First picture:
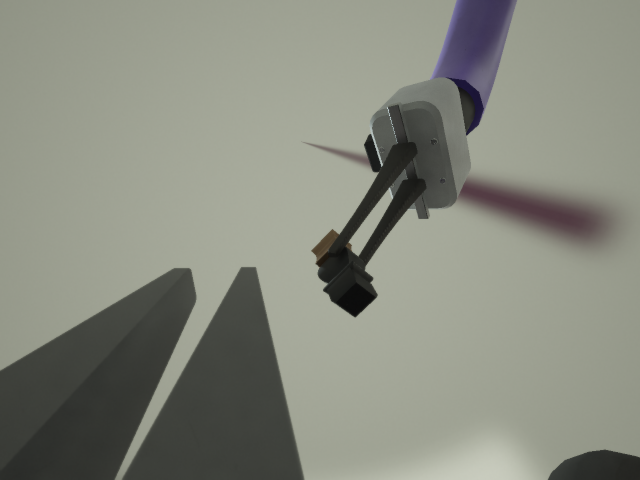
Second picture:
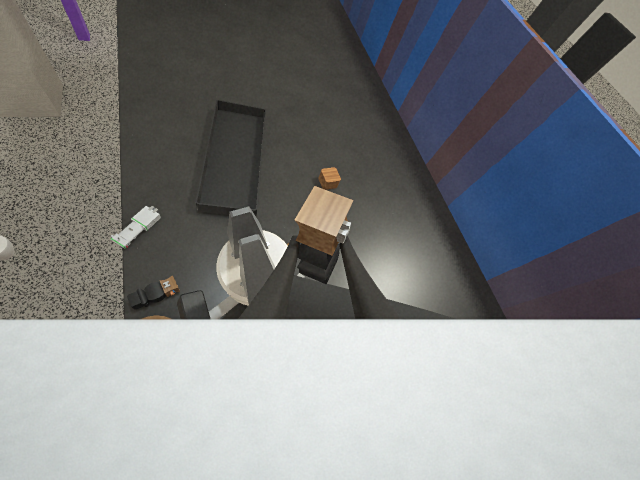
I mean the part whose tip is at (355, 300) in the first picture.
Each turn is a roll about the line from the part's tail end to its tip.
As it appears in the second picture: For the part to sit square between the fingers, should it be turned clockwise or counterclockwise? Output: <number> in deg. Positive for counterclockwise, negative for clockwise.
23.7
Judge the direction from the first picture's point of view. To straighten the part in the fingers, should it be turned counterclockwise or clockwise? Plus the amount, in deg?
23.7 deg clockwise
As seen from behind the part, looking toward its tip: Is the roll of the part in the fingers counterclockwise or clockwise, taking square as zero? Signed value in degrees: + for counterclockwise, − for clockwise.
-23.7
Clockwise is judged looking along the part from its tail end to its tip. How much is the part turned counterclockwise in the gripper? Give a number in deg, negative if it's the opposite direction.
-23.7
